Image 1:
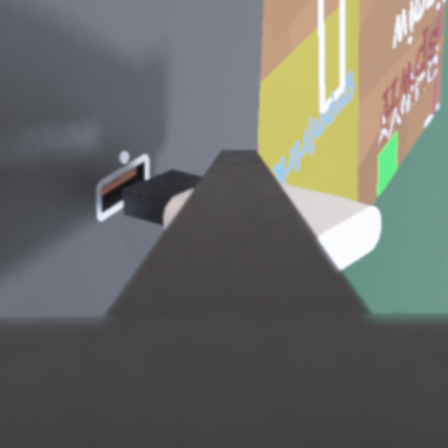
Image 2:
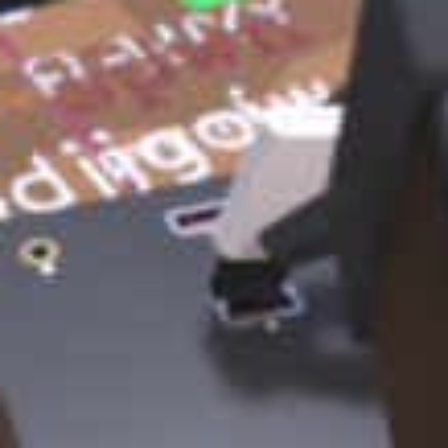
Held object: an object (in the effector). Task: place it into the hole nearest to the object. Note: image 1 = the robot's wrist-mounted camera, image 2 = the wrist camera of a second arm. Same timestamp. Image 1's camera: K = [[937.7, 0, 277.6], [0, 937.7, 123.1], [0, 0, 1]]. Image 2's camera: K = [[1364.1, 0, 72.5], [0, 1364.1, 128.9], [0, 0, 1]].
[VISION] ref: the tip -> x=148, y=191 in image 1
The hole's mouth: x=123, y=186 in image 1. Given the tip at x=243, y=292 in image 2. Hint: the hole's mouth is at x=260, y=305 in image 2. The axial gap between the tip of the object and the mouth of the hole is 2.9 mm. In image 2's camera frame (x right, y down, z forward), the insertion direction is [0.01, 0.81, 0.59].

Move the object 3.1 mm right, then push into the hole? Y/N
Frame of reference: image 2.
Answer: No. Swing the object's back end 13 degrees left, pivoting on its tip. Roll it 3 degrees counterclockwise, as seen from its back end. Then make that move, and slide it straight in.
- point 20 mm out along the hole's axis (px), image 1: x=230, y=216
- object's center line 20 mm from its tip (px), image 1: x=240, y=215
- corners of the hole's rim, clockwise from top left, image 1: x=100, y=187, x=144, y=160, x=144, y=185, x=101, y=214
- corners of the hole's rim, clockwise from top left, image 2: x=222, y=304, x=286, y=289, x=298, y=307, x=232, y=322
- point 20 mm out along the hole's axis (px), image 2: x=268, y=217
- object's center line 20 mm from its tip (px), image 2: x=278, y=210
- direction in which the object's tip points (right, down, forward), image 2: [-0.21, 0.75, 0.63]
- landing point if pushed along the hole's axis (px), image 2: x=242, y=304
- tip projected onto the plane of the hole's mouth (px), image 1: x=133, y=187
